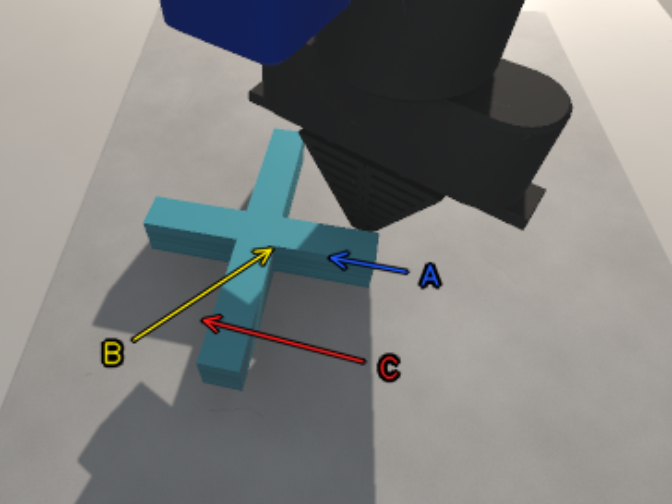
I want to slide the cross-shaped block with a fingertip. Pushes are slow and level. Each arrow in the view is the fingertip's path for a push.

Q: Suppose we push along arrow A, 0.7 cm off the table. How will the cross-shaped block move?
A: It slides along with almost no turn.
